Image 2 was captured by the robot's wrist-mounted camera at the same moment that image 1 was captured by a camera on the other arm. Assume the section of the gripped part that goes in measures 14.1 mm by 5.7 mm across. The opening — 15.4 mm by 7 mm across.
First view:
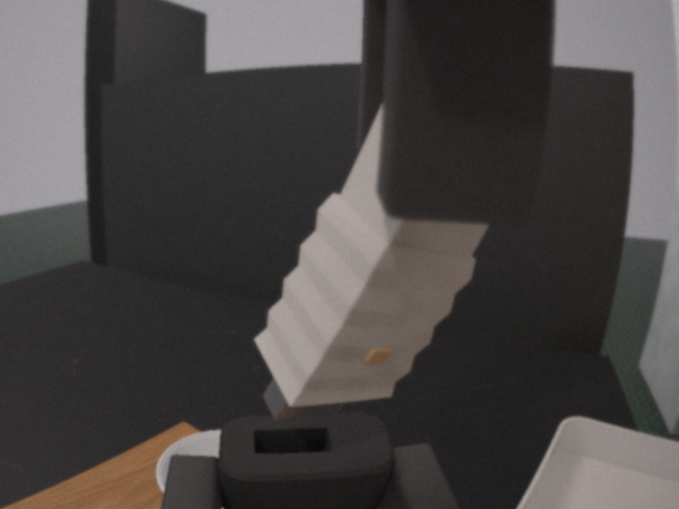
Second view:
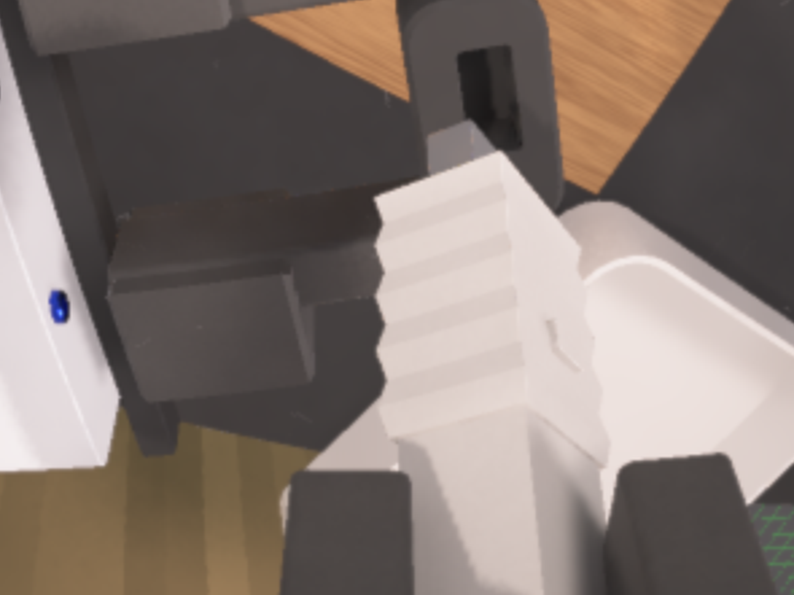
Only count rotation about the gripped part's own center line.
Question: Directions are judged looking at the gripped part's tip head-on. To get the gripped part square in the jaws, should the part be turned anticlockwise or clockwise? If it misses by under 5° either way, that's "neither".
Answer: anticlockwise

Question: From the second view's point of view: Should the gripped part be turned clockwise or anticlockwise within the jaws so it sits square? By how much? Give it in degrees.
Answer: clockwise, 30.3°

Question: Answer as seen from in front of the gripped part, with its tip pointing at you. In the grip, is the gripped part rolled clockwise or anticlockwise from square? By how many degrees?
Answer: clockwise, 30.3°

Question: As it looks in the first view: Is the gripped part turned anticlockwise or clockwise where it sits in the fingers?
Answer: anticlockwise
